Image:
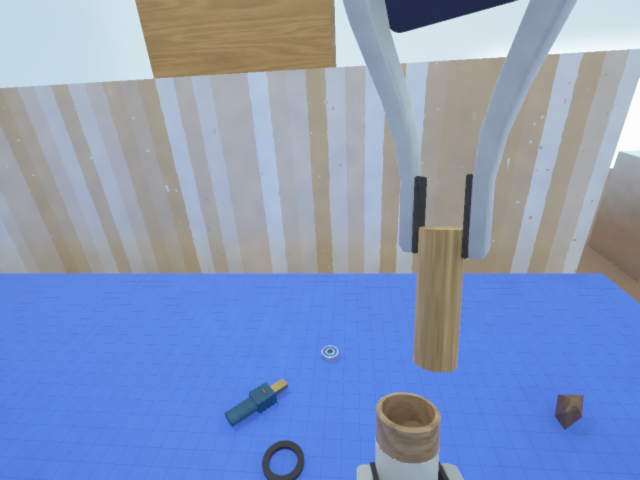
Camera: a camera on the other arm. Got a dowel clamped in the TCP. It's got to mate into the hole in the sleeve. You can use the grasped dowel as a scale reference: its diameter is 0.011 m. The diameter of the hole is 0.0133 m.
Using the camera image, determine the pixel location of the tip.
(434, 362)
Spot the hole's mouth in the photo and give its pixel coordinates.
(407, 409)
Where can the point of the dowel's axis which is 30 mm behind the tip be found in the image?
(440, 249)
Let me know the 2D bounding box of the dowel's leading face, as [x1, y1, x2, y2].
[413, 352, 457, 372]
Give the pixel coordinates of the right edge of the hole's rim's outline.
(435, 414)
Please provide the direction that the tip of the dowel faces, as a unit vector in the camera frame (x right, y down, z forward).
[0.00, 0.99, 0.14]
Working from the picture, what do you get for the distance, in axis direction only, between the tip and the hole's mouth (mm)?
10.6 mm
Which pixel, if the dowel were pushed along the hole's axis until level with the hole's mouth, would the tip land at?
(433, 398)
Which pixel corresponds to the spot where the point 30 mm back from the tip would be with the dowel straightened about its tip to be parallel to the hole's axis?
(439, 249)
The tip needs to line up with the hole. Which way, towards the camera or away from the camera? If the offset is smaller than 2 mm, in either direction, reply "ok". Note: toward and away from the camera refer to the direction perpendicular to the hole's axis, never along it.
towards
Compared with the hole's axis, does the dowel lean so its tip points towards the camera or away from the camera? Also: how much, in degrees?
towards, 2°
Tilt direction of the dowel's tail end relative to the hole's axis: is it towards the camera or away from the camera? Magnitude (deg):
away, 2°
